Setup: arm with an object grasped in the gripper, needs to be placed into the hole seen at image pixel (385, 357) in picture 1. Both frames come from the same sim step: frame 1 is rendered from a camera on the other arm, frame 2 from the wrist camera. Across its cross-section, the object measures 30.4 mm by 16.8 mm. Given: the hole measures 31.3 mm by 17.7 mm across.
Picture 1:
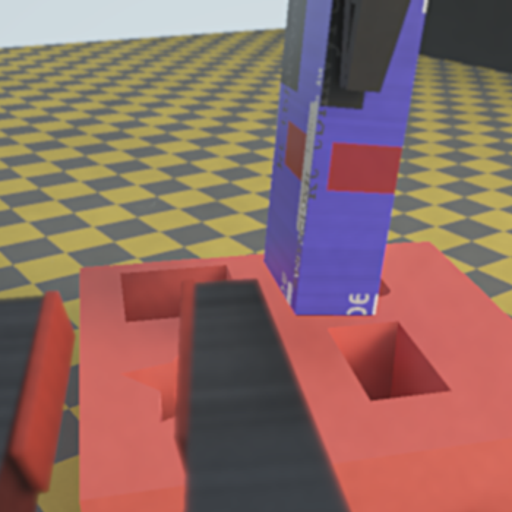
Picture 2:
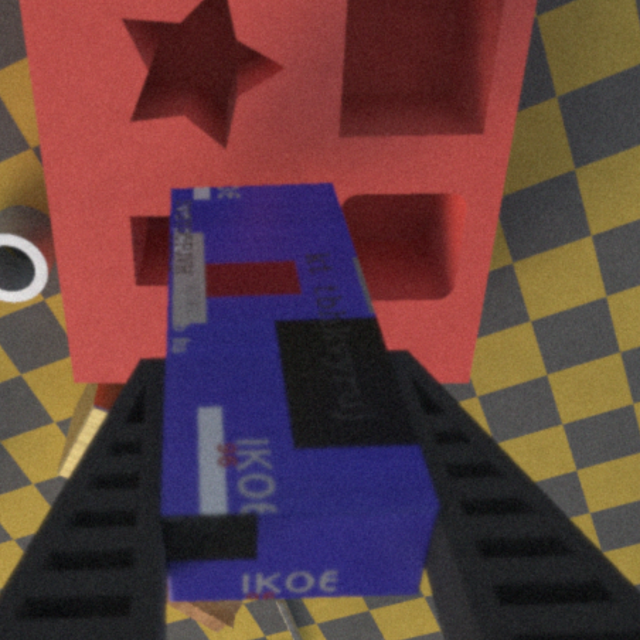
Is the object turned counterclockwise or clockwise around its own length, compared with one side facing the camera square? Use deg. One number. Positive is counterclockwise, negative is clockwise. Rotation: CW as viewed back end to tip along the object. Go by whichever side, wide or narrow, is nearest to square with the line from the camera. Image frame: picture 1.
18

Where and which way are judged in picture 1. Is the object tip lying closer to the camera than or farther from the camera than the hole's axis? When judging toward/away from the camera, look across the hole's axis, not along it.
farther

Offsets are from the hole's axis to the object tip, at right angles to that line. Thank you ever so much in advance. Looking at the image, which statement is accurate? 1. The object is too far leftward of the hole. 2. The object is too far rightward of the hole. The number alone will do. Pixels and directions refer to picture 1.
1

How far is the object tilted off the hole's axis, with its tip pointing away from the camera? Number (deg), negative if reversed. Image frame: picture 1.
-5

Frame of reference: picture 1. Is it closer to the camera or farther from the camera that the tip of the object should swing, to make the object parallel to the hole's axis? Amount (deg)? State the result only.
farther, 5°

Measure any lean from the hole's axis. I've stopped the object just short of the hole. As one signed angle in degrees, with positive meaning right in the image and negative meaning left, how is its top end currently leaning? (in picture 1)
5°
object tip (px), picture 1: (315, 288)
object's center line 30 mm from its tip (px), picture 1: (332, 149)
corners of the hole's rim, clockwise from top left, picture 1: (327, 328), (398, 321), (452, 391), (370, 401)
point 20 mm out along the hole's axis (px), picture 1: (393, 274)
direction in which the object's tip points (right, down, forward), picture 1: [-0.11, 0.90, 0.43]
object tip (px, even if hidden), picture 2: (251, 221)
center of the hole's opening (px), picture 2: (203, 251)
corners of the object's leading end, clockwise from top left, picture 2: (173, 189), (329, 183), (324, 252), (177, 257)
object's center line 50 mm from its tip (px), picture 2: (277, 411)
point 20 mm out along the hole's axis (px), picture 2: (199, 299)
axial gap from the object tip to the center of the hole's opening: 13.3 mm
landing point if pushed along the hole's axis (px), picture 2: (249, 193)
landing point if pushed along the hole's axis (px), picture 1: (313, 341)

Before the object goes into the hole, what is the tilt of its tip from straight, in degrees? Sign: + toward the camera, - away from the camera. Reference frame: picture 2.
+6°

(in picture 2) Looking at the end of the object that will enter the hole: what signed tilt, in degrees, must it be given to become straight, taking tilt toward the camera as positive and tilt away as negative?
-6°

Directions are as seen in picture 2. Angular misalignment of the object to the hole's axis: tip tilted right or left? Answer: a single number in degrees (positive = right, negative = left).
-3

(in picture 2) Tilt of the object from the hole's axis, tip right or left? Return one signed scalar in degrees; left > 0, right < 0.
3
